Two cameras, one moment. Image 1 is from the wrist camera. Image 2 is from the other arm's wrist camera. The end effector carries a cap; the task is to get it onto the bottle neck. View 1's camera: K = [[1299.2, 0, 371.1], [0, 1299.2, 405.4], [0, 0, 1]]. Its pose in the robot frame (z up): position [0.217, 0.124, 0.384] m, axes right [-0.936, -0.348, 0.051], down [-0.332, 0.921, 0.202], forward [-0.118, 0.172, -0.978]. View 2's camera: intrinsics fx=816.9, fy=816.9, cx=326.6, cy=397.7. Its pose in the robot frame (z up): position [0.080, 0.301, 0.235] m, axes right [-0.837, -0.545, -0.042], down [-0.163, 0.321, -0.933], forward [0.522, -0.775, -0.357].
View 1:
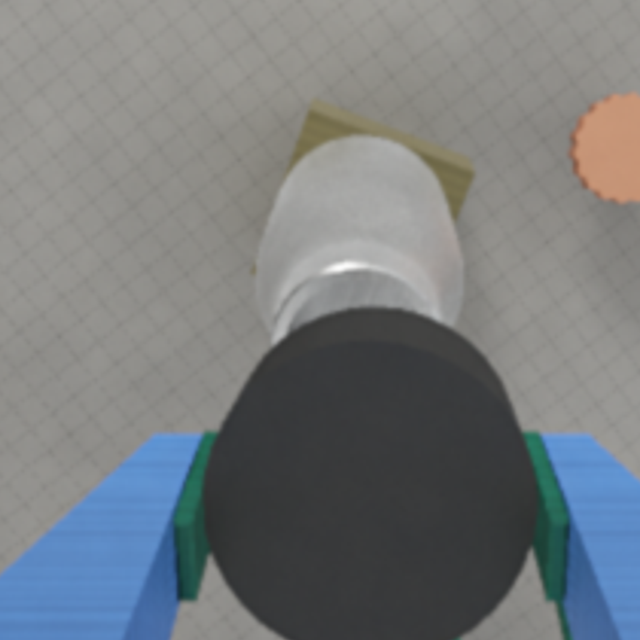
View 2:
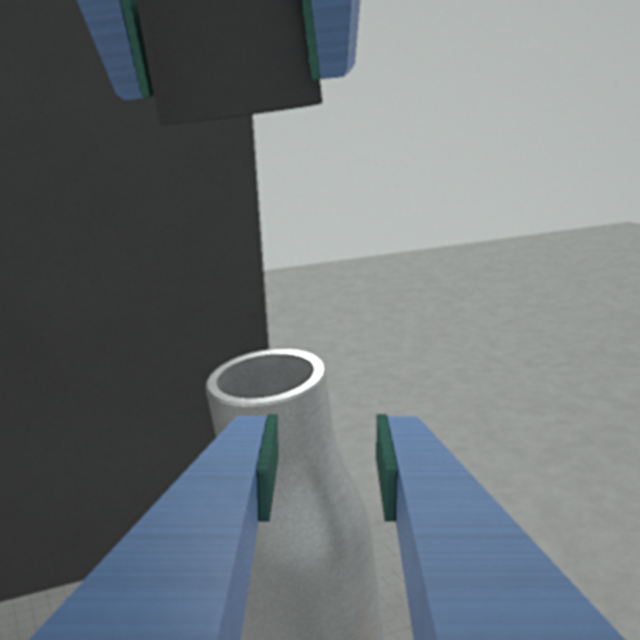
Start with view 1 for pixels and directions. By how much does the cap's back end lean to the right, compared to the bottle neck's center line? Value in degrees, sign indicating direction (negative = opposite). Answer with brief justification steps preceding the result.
Leading end at [374, 448]
20 mm back along its center line: [370, 495]
If it were straight, that would be at [374, 515]
The difference has a component of 4.8 px to the left
At about 9.3 px/mm, that's 4.8 / 9.3 = 0.5 mm
Its back end leans asin(0.5 / 20) = 1° that way, so its leading end points to the right
Answer: -1
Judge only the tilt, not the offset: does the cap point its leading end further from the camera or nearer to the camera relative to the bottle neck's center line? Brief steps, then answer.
Leading end at [374, 448]
20 mm back along its center line: [370, 495]
If it were straight, that would be at [374, 515]
The difference has a component of 19.4 px nearer to the camera
At about 8.53 px/mm, that's 19.4 / 8.53 = 2.3 mm
Its back end leans asin(2.3 / 20) = 7° that way, so its leading end points further from the camera
Answer: further
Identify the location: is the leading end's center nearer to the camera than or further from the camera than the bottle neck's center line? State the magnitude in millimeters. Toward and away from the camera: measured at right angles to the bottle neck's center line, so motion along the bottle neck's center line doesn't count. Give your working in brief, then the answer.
View 1: leading end at [374, 448], bottle neck at [357, 350]
View 2: leading end at [241, 114], bottle neck at [265, 374]
Let g be the gap along the axis, d the offset away from view 1's camera, and s the offset to the right in view 1
s ≈ 2.7 mm
In view 1 it looks 11.8 mm out along the axis: 0.29 g + 0.96 d - 0.02 s = 11.8
In view 2 it looks 55.8 mm out along the axis: 0.9 g - 0.4 d - 0.15 s = 55.8
Solving: g = 59.9 mm, d = -5.7 mm
Answer: nearer, 5.7 mm
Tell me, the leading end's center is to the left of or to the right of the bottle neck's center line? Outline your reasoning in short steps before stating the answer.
Leading end at [374, 448], bottle neck at [357, 350]
Gap along the axis ≈ 59.6 mm
Pushed straight on, it lands at [373, 316]
Its miss has a component of 16.0 px to the right
Scale that way ≈ 6.01 px/mm
Offset = 16.0 / 6.01 = 2.7 mm
Answer: right
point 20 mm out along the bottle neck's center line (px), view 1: [355, 388]
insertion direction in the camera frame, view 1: [0.00, -0.33, 0.94]
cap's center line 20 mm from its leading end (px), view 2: [226, 11]
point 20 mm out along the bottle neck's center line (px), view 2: [252, 297]
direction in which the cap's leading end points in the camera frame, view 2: [0.12, 0.93, 0.36]
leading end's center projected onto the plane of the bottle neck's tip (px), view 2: [282, 363]
